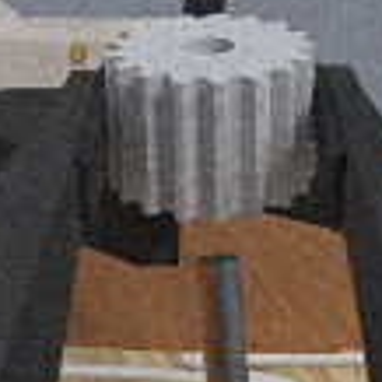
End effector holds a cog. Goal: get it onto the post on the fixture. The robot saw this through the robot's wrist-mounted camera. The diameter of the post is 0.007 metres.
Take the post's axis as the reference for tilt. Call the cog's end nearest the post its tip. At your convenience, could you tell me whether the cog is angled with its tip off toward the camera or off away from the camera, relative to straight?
Away
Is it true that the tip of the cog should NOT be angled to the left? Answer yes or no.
yes
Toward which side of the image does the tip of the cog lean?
Left
